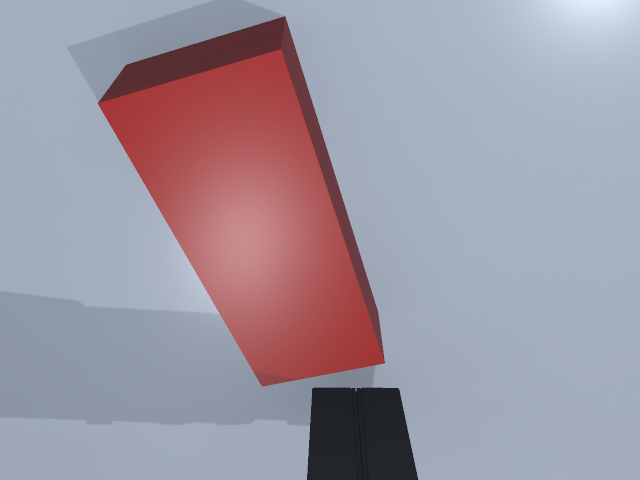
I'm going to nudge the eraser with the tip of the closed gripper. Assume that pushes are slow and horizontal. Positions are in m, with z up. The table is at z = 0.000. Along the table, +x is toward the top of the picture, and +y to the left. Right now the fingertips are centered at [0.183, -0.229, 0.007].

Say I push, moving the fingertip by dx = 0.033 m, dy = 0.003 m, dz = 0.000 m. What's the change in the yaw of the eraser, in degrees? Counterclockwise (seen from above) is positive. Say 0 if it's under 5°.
6

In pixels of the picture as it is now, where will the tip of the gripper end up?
[343, 308]

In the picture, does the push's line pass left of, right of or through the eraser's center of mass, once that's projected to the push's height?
Right of it
